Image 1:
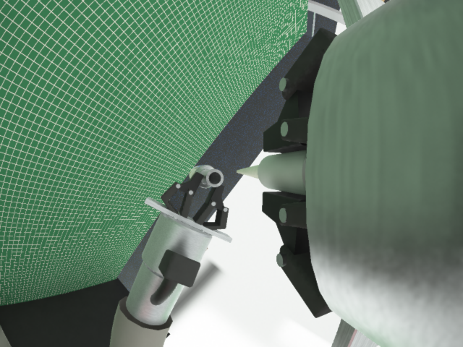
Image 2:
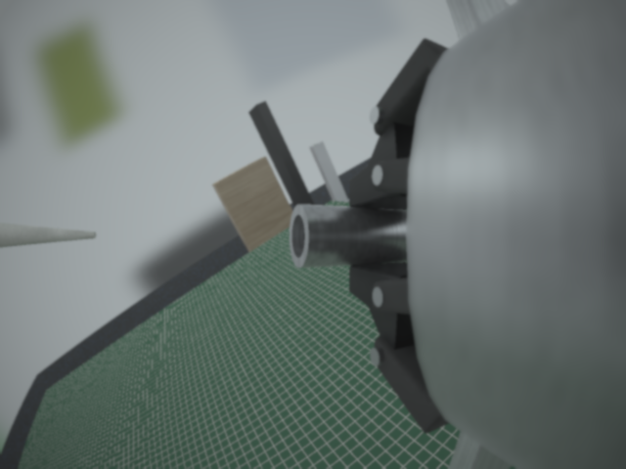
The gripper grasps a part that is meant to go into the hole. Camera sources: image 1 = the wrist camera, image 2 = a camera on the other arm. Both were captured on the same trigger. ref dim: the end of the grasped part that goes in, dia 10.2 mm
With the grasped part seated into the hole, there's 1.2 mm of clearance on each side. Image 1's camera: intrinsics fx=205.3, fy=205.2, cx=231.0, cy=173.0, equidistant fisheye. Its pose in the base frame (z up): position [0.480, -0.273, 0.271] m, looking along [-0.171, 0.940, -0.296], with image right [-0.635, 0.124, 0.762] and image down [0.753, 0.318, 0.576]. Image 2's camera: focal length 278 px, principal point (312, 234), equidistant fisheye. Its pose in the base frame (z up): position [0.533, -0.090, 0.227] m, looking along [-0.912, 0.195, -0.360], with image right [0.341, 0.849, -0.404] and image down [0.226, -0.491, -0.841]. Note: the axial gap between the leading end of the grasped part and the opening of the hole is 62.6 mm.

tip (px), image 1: (237, 171)
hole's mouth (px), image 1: (214, 178)
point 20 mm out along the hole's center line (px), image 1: (219, 179)
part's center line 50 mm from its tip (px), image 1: (268, 171)
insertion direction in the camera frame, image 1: [-0.28, -0.02, 0.96]
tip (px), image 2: (94, 235)
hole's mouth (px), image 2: (297, 236)
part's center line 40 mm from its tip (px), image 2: (6, 235)
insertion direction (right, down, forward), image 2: [0.94, 0.00, 0.35]
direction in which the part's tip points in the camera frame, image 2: [0.94, 0.00, 0.35]
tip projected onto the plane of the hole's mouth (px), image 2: (290, 235)
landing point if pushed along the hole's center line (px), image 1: (218, 171)
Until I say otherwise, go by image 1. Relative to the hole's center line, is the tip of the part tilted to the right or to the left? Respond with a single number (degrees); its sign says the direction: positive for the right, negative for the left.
0
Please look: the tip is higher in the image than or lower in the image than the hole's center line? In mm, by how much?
higher, 7.3 mm
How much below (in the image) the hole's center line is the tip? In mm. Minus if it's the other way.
-7.3
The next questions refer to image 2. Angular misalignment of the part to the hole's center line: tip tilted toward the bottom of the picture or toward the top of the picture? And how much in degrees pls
0°
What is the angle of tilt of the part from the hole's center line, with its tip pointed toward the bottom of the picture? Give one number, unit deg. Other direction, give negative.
0
